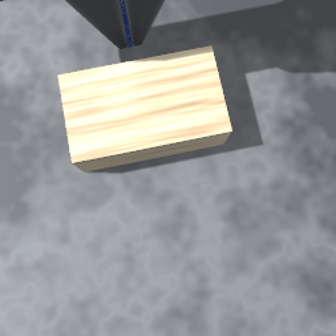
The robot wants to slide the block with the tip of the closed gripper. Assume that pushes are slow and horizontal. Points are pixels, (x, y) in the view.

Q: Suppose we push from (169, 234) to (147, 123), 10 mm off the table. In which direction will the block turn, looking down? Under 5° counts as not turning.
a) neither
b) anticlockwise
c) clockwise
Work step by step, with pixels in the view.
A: In the view, it goes mostly up.
The center of mass is at (145, 111).
The push's line passes through the center of mass.
Pushing up, through the center of mass, slides it with almost no turn.
Answer: a
